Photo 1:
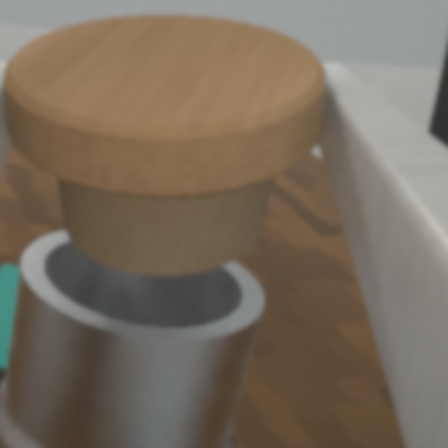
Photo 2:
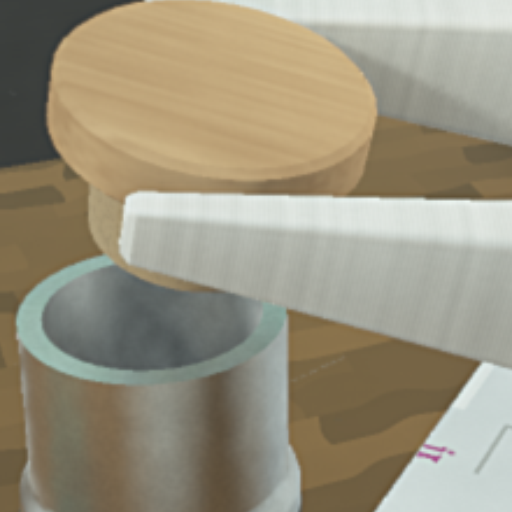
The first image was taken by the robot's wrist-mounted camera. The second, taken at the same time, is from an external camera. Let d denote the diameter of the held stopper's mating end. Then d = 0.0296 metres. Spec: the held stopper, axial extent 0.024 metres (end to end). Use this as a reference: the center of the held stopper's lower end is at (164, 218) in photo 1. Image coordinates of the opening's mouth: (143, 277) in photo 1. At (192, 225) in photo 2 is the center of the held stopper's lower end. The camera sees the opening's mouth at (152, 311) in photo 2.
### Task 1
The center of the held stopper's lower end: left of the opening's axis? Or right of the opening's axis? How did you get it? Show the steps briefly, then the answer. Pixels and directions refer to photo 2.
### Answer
Lower end at (192, 225), opening at (152, 311)
Gap along the axis ≈ 12.5 mm
Pushed straight in, it lands at (195, 306)
Its miss has a component of 42.7 px right
Scale that way ≈ 7.31 px/mm
Offset = 42.7 / 7.31 = 5.8 mm
Answer: Right
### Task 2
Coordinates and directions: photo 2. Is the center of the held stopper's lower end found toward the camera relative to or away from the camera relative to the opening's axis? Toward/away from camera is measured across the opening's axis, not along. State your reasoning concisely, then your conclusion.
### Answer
Photo 2: lower end at (192, 225), opening at (152, 311)
Photo 1: lower end at (164, 218), opening at (143, 277)
Let g be the gap along the axis, d the offset away from photo 2's camera, and s the offset to the right in photo 2
s ≈ 5.8 mm
In photo 2 it looks 11.1 mm out along the axis: 0.87 g + 0.5 d - 0.01 s = 11.1
In photo 1 it looks 1.3 mm across the axis (right is positive): 0.99 d + 0.11 s = 1.3
Solving: g = 12.4 mm, d = 0.7 mm
Answer: Away
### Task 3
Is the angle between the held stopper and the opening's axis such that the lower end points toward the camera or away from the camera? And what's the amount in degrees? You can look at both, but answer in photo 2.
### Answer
Away, 10°
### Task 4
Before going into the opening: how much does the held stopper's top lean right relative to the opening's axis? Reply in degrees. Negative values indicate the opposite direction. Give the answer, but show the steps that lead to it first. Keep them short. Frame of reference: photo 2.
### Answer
Lower end at (192, 225)
20 mm back along its center line: (213, 101)
If it were straight, that would be at (187, 88)
The difference has a component of 25.2 px right
At about 7.78 px/mm, that's 25.2 / 7.78 = 3.2 mm
Its top leans asin(3.2 / 20) = 9° that way, so its lower end points left
Answer: 9
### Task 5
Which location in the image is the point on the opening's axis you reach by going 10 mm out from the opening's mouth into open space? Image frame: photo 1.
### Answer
(155, 218)
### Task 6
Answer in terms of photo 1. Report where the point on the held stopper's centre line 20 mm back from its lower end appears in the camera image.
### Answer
(164, 87)
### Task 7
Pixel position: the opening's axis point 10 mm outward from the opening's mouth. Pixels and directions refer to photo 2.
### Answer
(149, 246)
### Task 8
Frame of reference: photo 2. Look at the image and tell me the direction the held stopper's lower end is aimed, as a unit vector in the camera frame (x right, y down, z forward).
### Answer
[-0.17, 0.83, 0.53]
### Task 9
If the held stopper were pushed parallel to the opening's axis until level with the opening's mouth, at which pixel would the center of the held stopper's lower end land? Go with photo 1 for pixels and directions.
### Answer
(149, 295)
